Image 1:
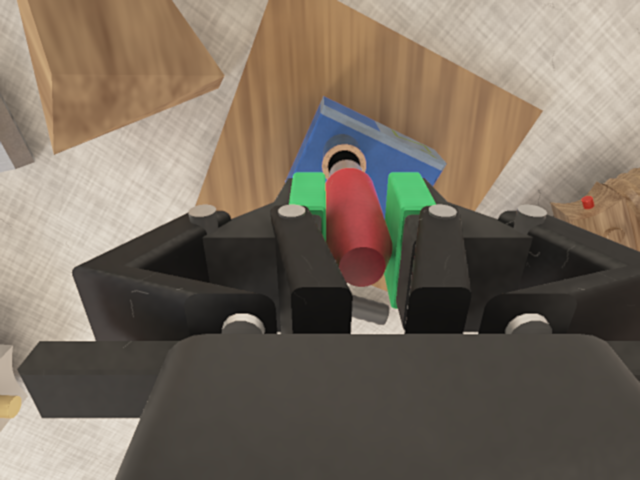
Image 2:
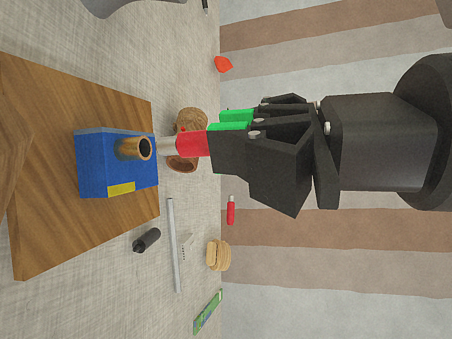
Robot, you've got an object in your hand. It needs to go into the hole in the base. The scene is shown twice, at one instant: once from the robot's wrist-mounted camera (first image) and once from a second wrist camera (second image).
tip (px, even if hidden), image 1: [345, 175]
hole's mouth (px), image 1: [344, 166]
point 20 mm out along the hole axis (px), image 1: [348, 188]
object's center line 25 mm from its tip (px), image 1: [351, 208]
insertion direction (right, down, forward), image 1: [-0.01, -0.46, 0.89]
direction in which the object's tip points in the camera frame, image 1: [-0.01, -0.46, 0.89]
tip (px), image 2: [158, 146]
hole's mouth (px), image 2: [144, 147]
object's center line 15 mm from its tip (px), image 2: [184, 144]
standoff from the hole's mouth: 9 mm
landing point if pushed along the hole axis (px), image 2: [145, 148]
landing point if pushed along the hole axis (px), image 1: [344, 166]
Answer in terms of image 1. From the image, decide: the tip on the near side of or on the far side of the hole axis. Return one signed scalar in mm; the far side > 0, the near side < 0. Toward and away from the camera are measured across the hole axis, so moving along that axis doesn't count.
0
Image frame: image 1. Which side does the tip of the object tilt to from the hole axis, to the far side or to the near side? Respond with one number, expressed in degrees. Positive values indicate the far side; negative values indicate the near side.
-0.2
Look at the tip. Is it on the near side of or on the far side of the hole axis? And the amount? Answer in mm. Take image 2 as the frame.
0 mm
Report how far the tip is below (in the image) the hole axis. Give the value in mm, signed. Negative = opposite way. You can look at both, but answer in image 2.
0
